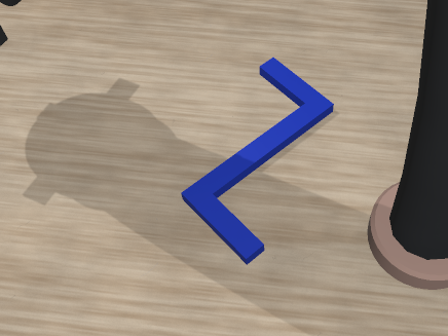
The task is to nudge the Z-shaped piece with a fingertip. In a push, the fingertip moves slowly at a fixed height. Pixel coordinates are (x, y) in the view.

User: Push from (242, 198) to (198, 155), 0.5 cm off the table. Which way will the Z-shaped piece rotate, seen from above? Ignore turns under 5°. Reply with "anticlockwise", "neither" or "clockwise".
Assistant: clockwise
